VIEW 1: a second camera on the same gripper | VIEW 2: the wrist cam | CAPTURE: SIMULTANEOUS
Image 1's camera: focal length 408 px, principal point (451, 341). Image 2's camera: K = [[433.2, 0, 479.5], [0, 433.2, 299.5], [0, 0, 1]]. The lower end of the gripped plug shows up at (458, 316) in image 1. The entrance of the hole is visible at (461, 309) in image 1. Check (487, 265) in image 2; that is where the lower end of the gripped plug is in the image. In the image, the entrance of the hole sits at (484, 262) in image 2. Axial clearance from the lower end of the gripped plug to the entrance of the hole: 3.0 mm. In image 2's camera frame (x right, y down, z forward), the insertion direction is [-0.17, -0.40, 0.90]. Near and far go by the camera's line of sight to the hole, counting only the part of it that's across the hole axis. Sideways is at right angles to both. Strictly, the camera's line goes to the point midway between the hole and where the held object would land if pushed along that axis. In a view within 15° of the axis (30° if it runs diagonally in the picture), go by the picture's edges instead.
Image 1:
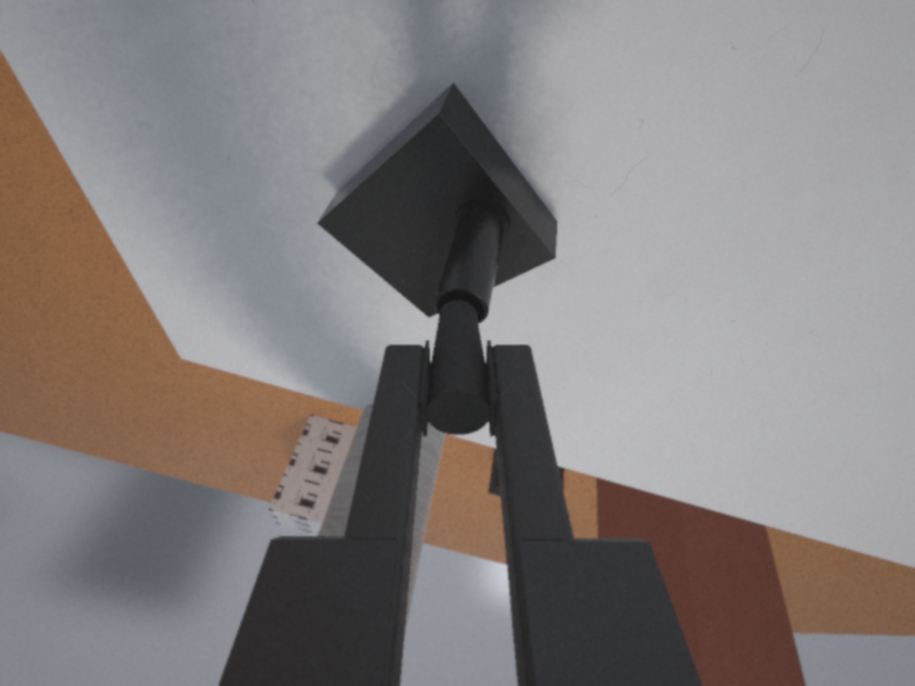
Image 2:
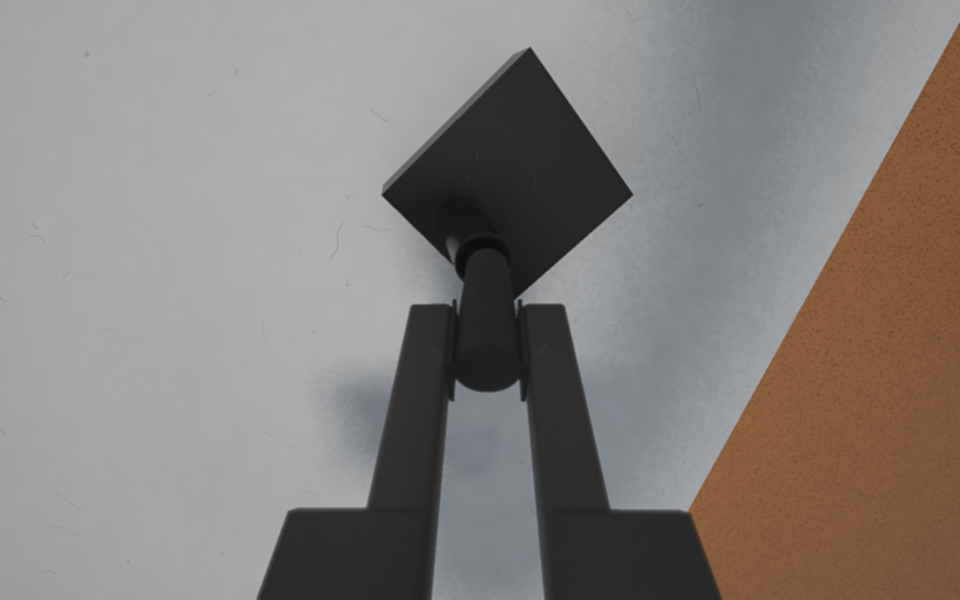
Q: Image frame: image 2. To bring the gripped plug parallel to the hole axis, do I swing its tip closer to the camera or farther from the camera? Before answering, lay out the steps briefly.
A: Tip at (487, 265)
30 mm back along its center line: (487, 337)
If it were straight, that would be at (511, 309)
The difference has a component of 15.8 px farther from the camera
At about 3.81 px/mm, that's 15.8 / 3.81 = 4.1 mm
Its tail end leans asin(4.1 / 30) = 8° that way, so its tip points closer to the camera
=> farther
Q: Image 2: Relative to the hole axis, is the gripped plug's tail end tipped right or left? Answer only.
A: left
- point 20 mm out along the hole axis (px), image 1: (448, 360)
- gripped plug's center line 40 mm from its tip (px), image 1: (458, 414)
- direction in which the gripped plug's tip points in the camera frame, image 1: [0.01, -0.62, 0.78]
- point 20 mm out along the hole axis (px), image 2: (498, 287)
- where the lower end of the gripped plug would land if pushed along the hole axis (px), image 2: (485, 262)
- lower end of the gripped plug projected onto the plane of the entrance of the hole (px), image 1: (459, 308)
